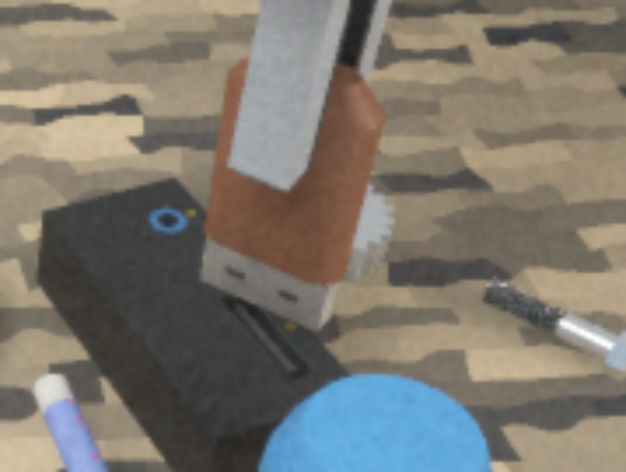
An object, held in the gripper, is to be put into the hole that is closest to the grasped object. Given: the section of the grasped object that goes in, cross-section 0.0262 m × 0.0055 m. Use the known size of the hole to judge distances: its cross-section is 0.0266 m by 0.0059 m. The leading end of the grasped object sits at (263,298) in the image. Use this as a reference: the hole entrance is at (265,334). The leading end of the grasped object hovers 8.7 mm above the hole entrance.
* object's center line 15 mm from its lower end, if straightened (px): (279,237)
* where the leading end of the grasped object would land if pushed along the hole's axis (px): (255,331)
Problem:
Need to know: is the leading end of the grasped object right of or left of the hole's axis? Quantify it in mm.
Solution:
2 mm left
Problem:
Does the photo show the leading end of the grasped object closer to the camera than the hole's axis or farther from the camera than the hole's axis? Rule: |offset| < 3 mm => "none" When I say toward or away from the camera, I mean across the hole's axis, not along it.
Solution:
none
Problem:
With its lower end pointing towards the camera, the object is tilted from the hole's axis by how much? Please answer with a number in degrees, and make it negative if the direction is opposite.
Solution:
-3
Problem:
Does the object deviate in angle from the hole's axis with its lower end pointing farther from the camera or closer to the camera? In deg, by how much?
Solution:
3° farther
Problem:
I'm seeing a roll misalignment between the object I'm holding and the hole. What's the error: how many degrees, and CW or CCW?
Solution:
30° CCW
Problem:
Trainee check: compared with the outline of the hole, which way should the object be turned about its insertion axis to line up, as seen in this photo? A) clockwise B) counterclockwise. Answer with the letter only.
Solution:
A
